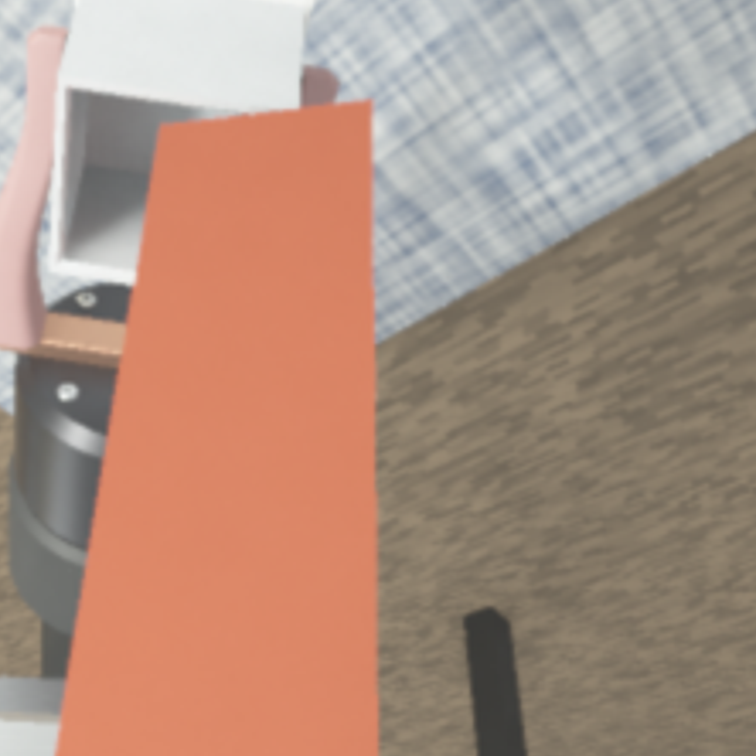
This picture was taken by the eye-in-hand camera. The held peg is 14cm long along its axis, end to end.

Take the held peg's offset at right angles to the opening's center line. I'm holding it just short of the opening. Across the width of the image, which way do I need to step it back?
To the left.
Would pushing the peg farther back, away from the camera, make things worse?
No
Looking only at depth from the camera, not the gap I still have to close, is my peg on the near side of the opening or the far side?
It's on the near side.
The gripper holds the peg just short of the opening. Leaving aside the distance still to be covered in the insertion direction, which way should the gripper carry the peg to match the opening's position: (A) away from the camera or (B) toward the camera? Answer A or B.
A
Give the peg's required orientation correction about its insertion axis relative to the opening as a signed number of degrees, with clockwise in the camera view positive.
17°
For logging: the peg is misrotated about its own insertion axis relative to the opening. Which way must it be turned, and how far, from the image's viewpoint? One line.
clockwise 17 degrees
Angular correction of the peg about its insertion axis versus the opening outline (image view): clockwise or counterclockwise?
clockwise
